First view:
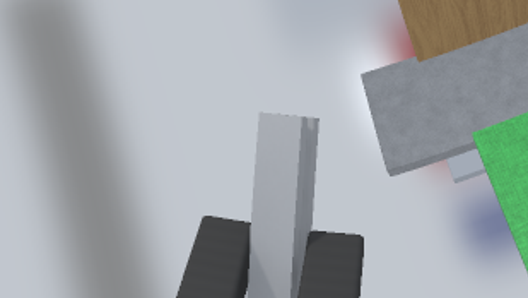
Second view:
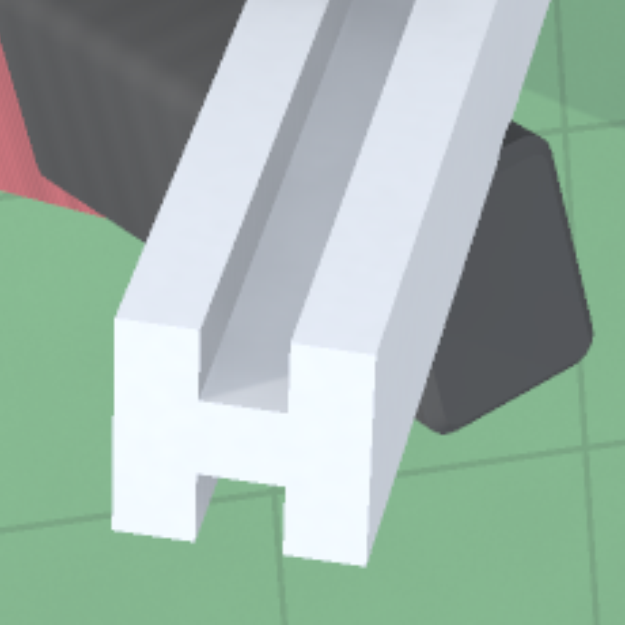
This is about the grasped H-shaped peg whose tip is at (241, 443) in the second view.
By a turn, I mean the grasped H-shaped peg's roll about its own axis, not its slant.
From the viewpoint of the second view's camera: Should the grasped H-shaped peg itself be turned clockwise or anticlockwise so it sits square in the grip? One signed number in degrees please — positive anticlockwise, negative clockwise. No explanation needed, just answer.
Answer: 15
